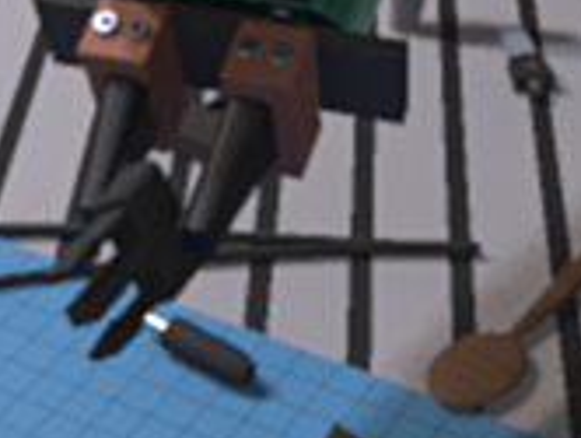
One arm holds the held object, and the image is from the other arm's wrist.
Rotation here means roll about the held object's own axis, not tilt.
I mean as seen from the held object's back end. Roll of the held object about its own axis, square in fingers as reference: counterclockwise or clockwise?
Clockwise

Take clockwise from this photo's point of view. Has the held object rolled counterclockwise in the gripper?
Yes

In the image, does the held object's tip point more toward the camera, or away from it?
Toward

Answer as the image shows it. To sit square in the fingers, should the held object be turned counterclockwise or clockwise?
Clockwise

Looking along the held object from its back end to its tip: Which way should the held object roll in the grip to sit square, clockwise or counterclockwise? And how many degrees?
30 degrees counterclockwise
